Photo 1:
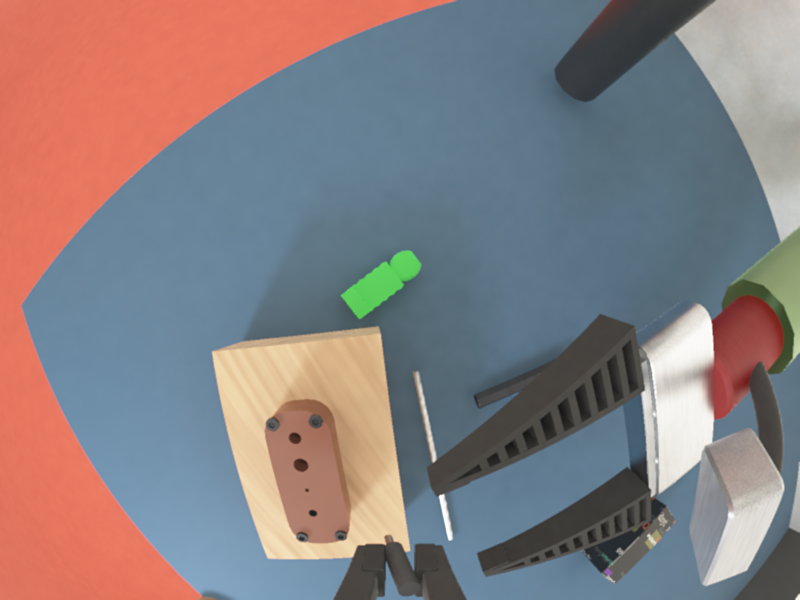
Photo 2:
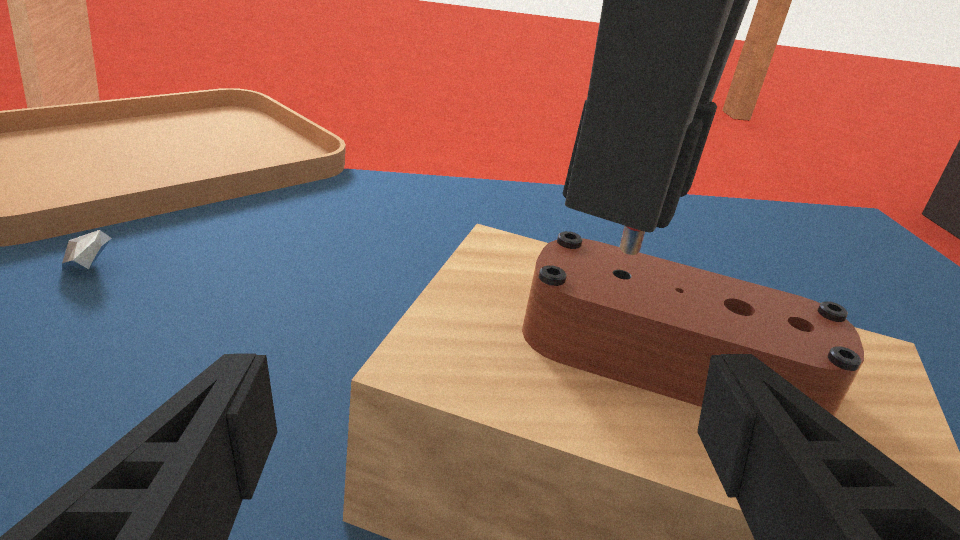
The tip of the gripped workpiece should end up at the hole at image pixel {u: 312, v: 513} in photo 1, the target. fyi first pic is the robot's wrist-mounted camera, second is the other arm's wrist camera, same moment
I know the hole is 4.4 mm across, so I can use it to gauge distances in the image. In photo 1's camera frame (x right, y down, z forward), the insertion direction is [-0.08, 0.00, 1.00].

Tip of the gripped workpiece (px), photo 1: (388,537)
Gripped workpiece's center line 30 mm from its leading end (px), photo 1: (406,583)
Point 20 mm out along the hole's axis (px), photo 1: (307,536)
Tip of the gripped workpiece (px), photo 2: (629,248)
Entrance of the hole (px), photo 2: (622,274)
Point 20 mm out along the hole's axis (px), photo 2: (642,201)
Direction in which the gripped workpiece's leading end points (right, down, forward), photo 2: [-0.07, 0.77, 0.63]
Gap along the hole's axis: 24.9 mm
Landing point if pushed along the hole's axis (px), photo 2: (599,355)
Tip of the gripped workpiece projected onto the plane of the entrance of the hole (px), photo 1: (385,507)
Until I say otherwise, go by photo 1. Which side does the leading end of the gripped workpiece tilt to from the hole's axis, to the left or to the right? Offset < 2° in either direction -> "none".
Left
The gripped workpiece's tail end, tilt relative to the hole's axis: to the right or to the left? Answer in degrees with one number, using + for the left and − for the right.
-9.8
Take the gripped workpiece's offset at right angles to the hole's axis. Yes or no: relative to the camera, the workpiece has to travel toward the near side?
No
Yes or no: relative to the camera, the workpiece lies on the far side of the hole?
No
